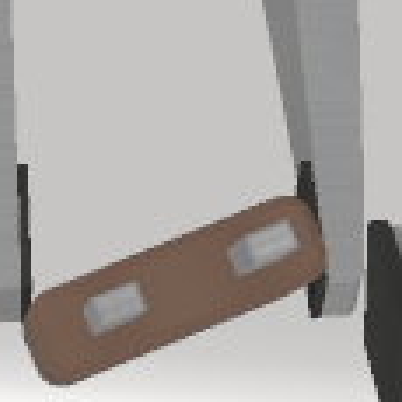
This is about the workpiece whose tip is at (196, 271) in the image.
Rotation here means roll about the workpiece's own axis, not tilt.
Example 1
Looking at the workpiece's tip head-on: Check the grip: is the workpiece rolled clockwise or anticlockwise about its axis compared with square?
anticlockwise
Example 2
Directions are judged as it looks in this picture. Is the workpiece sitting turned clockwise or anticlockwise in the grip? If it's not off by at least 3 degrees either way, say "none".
anticlockwise
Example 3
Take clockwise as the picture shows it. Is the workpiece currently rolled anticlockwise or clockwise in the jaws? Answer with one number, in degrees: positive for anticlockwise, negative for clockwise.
+21
